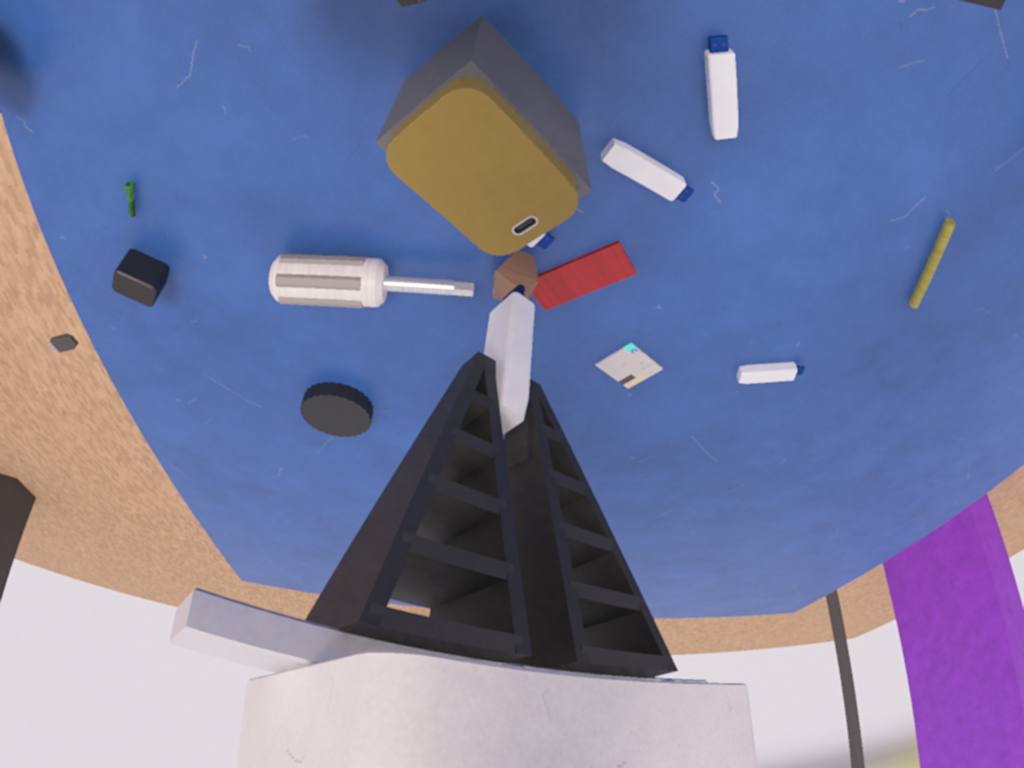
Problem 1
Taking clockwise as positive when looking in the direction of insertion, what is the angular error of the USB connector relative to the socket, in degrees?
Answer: -10°
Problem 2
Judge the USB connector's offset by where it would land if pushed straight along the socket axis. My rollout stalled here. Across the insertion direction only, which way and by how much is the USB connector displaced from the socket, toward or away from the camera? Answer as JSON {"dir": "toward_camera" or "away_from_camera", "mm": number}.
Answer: {"dir": "toward_camera", "mm": 5}
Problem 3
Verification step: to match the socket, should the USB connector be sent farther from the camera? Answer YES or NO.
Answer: YES
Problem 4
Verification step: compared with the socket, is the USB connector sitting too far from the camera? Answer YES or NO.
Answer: NO
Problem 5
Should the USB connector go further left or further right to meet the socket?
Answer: right
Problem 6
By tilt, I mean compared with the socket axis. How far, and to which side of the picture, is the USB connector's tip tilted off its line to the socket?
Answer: 3° to the right
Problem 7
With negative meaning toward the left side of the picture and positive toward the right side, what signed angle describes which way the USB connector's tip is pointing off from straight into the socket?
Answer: +3°
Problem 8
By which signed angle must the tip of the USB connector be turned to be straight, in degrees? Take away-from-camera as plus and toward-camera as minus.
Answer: -4°
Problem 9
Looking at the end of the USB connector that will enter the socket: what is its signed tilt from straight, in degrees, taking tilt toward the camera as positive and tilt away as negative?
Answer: -4°
